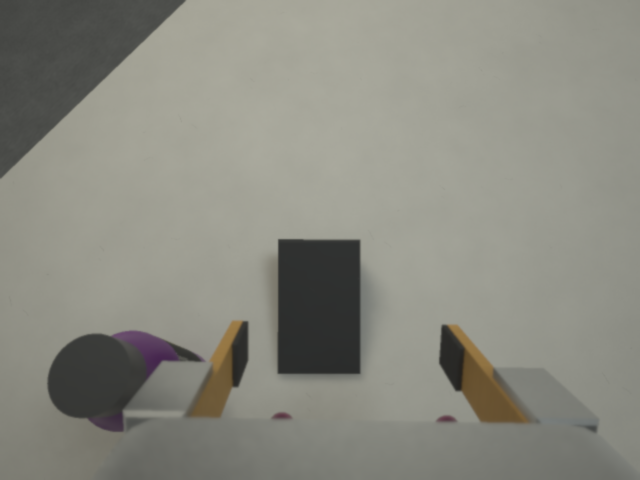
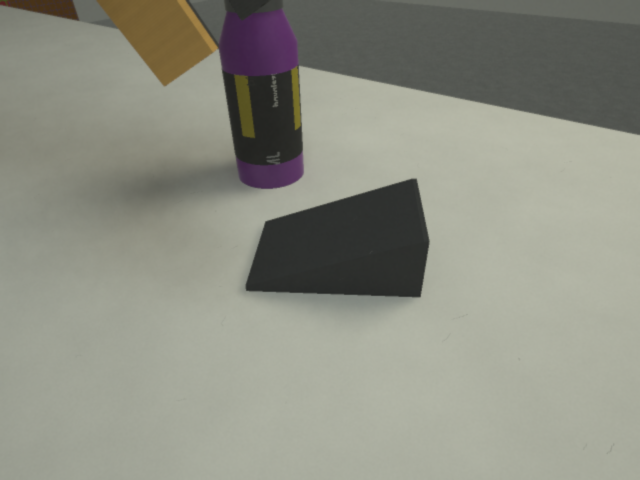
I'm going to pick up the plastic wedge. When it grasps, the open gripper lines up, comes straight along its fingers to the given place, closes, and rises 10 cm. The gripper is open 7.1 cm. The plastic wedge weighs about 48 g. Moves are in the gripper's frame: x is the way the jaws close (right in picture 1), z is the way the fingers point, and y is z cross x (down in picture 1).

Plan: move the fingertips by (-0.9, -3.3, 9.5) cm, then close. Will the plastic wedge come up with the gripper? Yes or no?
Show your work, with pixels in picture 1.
Open fingertips: (258, 219) and (382, 222)
Their height above the table: 3.1 cm
Way in: clear.
Between the pads: nothing. They close 0.2 cm to the side of it.
Answer: No
